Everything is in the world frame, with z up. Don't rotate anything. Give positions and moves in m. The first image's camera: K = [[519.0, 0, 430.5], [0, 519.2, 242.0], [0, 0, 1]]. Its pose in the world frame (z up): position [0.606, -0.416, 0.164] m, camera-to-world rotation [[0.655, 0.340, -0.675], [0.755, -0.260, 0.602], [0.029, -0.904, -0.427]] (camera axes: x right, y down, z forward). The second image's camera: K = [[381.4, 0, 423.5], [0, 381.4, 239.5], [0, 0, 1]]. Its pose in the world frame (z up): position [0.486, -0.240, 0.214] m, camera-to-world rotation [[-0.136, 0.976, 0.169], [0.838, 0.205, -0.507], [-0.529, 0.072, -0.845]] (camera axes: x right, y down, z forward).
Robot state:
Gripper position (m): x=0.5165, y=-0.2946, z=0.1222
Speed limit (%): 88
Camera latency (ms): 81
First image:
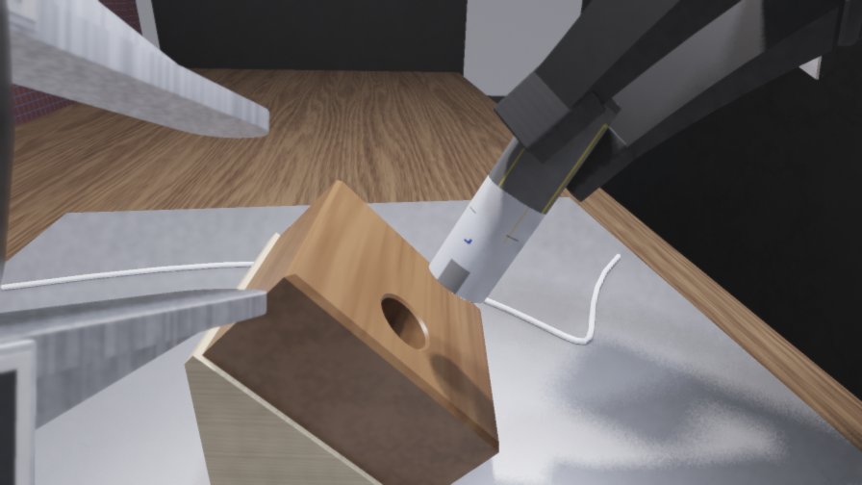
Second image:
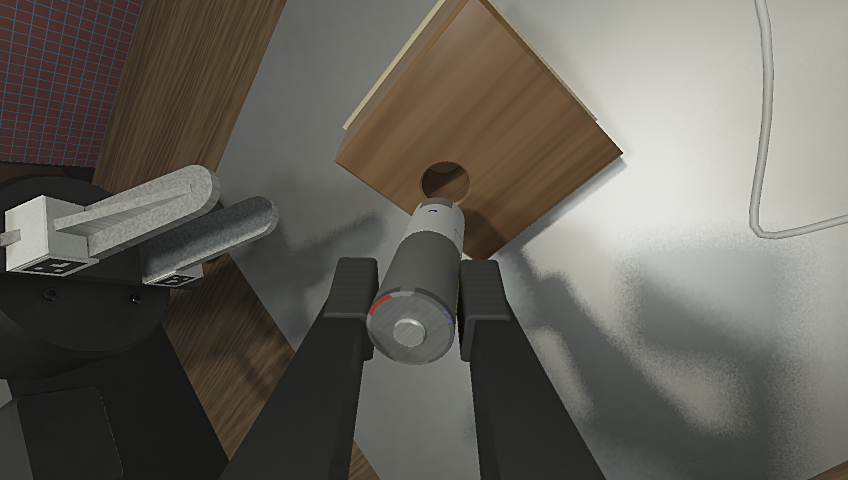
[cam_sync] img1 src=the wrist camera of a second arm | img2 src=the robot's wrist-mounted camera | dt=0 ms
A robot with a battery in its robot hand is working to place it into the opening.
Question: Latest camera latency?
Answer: 81 ms
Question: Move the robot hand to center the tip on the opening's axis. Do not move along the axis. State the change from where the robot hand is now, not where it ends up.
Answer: x=-0.0030, y=0.0038, z=-0.0008
